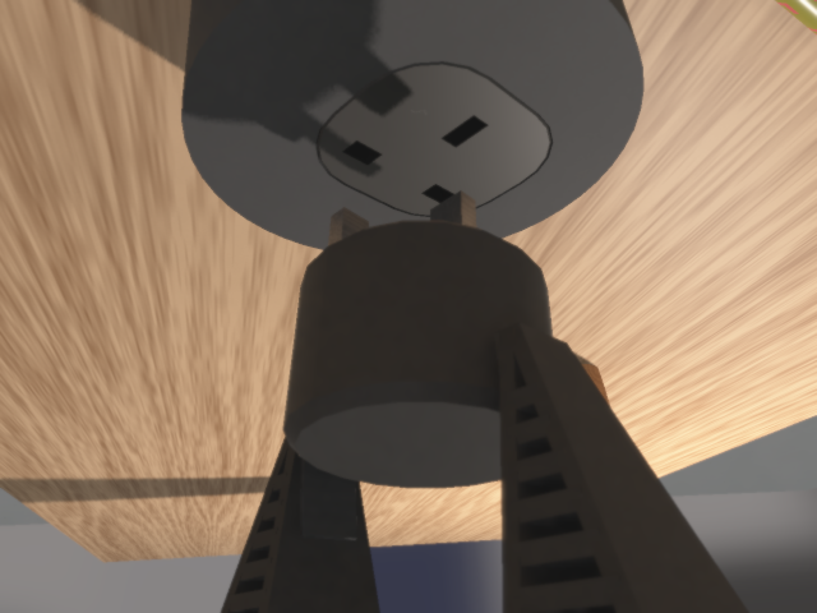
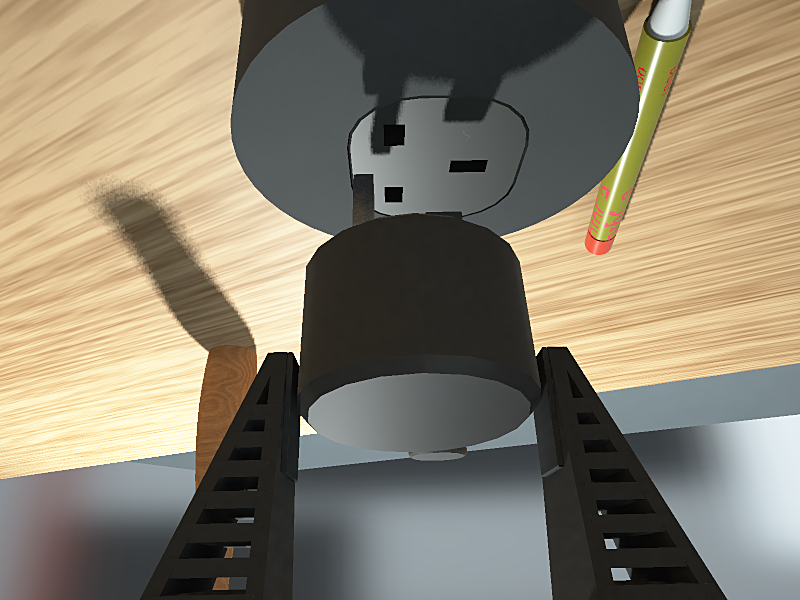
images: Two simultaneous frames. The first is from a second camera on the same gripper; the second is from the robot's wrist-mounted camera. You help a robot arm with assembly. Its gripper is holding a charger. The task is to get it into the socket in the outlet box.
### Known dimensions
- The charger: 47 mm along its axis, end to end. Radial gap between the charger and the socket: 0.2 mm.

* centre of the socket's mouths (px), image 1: [436, 151]
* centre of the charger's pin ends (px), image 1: [424, 220]
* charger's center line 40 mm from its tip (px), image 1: [423, 411]
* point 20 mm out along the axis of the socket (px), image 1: [446, 237]
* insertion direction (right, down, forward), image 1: [-0.08, -0.89, 0.45]
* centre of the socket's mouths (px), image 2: [435, 166]
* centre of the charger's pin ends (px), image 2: [409, 216]
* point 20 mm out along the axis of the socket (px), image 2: [440, 243]
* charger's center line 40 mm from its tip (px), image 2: [416, 383]
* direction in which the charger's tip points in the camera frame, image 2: [-0.02, -0.85, 0.52]
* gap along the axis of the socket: 12.2 mm
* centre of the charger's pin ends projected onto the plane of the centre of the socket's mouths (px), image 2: [407, 171]
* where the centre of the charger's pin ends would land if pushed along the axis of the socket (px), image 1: [418, 170]

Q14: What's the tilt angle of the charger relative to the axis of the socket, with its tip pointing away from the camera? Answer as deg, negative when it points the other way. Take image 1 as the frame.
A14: 6

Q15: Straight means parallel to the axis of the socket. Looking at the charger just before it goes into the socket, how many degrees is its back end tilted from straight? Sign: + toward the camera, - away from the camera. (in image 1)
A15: +6°

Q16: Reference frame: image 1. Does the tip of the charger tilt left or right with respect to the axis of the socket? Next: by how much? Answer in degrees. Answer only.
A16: right, 5 degrees

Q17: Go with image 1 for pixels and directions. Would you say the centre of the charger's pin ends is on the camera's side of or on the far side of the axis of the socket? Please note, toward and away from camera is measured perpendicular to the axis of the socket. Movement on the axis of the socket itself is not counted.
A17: far side

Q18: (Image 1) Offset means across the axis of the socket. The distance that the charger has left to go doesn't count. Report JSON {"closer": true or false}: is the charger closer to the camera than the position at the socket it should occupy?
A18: {"closer": false}

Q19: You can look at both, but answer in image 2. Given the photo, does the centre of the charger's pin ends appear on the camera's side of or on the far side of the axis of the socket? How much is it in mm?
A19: far side, 1.1 mm

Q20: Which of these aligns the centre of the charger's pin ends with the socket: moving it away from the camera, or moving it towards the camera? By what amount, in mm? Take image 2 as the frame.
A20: towards, 1.1 mm
